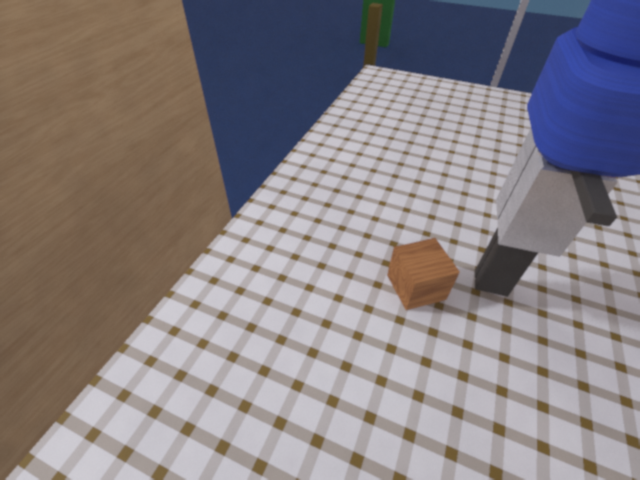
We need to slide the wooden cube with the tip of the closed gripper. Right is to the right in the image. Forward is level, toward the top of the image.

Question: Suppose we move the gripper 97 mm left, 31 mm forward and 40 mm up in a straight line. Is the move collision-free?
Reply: No
